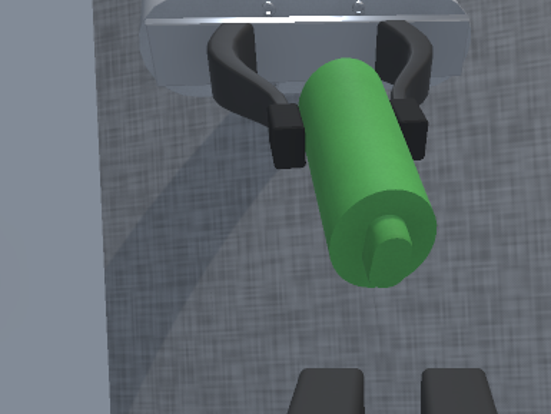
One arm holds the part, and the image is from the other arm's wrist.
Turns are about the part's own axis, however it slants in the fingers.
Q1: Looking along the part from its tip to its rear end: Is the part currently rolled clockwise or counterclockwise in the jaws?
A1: clockwise
